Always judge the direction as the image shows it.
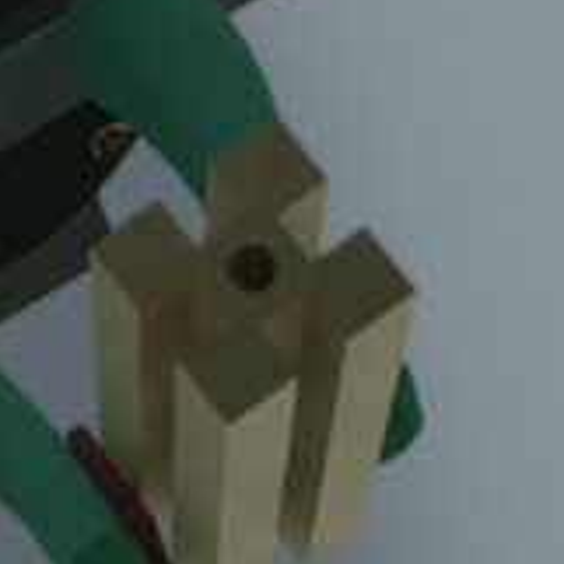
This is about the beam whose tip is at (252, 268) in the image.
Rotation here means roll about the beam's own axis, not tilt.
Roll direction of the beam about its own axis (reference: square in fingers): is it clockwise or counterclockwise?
Counterclockwise
